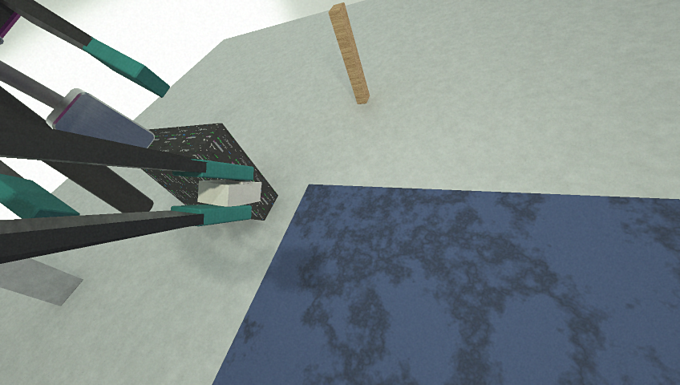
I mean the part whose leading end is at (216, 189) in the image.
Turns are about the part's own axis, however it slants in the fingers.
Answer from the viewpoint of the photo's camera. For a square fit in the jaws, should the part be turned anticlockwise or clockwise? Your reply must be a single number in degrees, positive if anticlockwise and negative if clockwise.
-5
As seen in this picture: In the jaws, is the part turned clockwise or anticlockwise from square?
Anticlockwise
